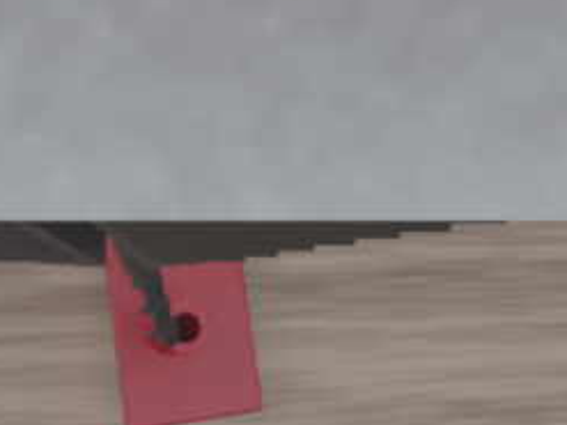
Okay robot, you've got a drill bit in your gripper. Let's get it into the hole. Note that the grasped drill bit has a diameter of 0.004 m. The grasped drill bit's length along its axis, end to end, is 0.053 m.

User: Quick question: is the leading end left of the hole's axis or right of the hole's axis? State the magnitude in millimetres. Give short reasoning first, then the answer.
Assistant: Leading end at (164, 337), hole at (185, 328)
Gap along the axis ≈ 41.8 mm
Pushed straight in, it lands at (133, 342)
Its miss has a component of 52.3 px left
Scale that way ≈ 5.62 px/mm
Offset = 52.3 / 5.62 = 9.3 mm
=> 9.3 mm left
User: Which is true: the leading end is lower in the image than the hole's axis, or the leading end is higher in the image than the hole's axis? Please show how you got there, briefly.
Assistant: Leading end at (164, 337), hole at (185, 328)
Gap along the axis ≈ 41.8 mm
Pushed straight in, it lands at (133, 342)
Its miss has a component of 14.9 px down in the image
Scale that way ≈ 5.68 px/mm
Offset = 14.9 / 5.68 = 2.6 mm
=> Lower
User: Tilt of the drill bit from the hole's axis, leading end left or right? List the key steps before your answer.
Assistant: Leading end at (164, 337)
20 mm back along its center line: (148, 289)
If it were straight, that would be at (187, 333)
The difference has a component of 38.4 px left
At about 8.62 px/mm, that's 38.4 / 8.62 = 4.5 mm
Its tail end leans asin(4.5 / 20) = 13° that way, so its leading end points right
=> Right
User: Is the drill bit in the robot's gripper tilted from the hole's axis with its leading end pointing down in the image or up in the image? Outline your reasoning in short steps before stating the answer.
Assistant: Leading end at (164, 337)
20 mm back along its center line: (148, 289)
If it were straight, that would be at (187, 333)
The difference has a component of 43.8 px up in the image
At about 8.69 px/mm, that's 43.8 / 8.69 = 5.0 mm
Its tail end leans asin(5.0 / 20) = 14° that way, so its leading end points down in the image
=> Down
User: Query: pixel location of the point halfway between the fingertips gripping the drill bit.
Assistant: (127, 239)
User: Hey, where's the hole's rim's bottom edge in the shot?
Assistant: (185, 344)
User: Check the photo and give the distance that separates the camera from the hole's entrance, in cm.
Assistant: 17.6 cm
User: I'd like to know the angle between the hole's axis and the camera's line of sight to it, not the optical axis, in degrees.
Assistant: 9
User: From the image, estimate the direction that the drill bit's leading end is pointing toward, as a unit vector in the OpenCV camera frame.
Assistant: [0.00, 0.38, 0.92]
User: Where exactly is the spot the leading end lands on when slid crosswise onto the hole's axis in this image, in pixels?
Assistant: (232, 318)
